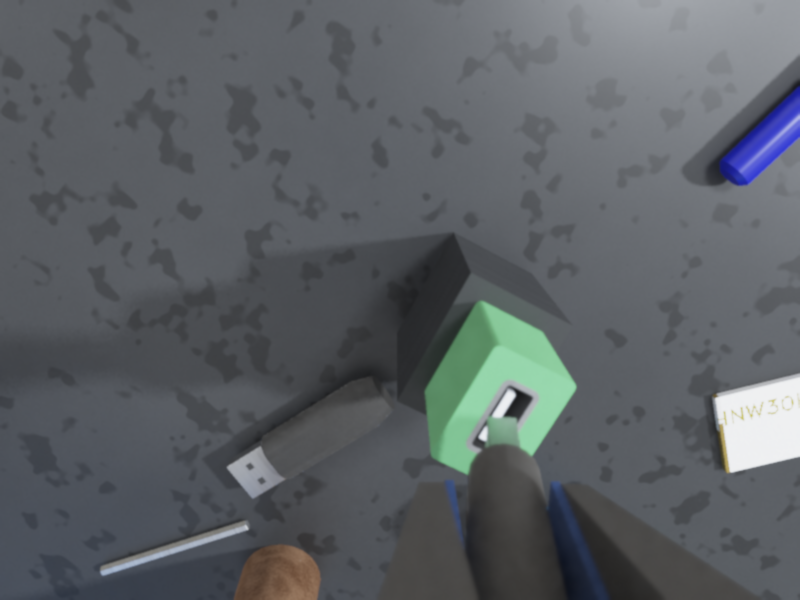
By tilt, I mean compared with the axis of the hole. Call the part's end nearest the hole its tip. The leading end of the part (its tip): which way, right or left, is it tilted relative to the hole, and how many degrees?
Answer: Right, 5°
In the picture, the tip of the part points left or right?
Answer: right
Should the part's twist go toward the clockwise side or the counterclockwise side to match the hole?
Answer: clockwise
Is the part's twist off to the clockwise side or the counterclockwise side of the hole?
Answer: counterclockwise
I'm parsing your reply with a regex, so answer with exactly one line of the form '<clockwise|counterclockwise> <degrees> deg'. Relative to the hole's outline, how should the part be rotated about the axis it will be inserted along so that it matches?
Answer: clockwise 27 deg
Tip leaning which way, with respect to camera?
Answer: Away from the camera.
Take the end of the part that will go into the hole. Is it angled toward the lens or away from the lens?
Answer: Away from the lens
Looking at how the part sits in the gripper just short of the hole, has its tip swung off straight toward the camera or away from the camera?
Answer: Its tip has swung 7° away from the camera.
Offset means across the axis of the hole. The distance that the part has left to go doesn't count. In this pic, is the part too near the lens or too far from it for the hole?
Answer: Too far
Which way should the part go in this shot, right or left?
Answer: It should go right.
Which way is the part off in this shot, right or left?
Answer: It's off to the left.
